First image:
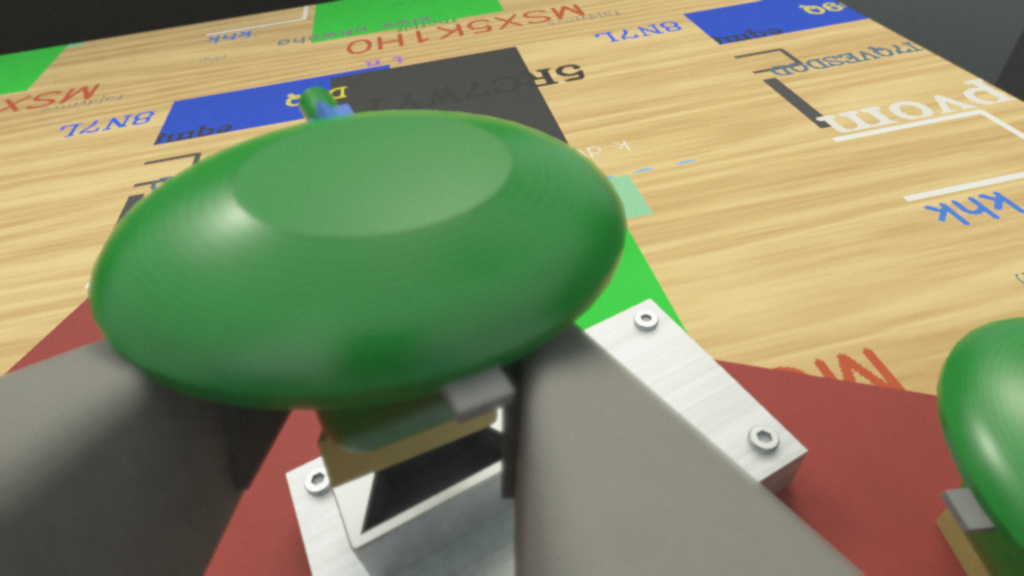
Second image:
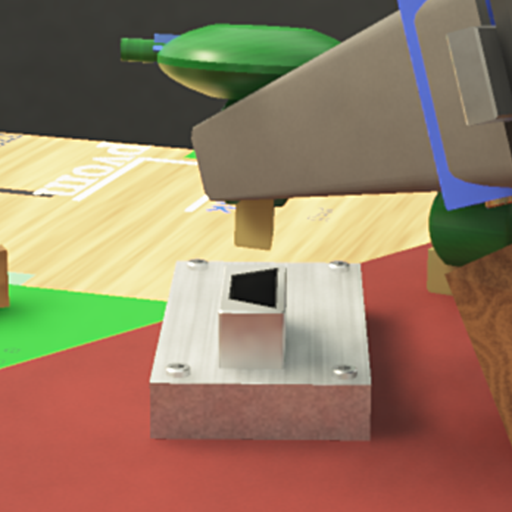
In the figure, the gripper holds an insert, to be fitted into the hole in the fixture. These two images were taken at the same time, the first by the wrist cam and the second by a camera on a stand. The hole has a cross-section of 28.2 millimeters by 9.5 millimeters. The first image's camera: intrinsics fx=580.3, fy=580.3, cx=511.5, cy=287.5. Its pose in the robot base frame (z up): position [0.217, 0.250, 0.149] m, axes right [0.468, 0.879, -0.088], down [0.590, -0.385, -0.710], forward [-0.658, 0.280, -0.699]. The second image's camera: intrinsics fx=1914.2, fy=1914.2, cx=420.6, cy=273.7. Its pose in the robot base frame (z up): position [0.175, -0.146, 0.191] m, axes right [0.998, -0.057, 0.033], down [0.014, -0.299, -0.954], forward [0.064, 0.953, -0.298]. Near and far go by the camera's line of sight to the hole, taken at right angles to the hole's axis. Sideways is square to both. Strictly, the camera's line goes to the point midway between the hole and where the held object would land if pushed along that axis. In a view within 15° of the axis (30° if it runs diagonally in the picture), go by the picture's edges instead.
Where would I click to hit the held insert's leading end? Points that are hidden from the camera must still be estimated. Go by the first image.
x=409, y=434
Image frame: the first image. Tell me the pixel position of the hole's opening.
x=436, y=463
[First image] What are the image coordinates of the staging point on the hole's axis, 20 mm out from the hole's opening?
x=410, y=392
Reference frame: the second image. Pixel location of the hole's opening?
x=253, y=287
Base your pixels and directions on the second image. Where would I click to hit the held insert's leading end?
x=254, y=242
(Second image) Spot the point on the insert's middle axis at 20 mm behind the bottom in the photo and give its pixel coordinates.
x=257, y=149
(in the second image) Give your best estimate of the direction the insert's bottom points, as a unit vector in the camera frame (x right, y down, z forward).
[-0.05, 0.99, 0.15]
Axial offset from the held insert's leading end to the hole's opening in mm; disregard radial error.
10.9 mm
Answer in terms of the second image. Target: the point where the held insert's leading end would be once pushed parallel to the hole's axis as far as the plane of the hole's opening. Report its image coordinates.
x=253, y=290
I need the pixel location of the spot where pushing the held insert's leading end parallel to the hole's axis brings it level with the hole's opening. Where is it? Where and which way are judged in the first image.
x=423, y=469
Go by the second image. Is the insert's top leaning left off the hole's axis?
no
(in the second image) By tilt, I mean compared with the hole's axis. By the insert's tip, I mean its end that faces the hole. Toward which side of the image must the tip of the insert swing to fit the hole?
Right
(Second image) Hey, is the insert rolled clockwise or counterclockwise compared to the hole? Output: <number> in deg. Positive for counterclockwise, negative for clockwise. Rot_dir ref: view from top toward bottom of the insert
0
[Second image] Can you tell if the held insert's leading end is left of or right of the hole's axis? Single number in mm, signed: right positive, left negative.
0.0
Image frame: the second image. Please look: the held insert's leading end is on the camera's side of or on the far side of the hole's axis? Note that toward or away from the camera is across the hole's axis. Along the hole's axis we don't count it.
camera's side
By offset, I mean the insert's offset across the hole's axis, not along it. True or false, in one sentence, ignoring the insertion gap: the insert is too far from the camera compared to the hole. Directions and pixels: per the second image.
False, it is not too far from the camera.
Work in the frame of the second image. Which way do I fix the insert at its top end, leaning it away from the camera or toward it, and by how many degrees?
Toward the camera, 8°
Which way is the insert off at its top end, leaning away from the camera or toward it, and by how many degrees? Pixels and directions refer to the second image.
Away from the camera, 8°
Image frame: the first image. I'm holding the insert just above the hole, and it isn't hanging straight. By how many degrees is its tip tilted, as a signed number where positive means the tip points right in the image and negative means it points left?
-8°
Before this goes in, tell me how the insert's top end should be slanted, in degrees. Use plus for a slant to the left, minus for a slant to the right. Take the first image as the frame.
+8°
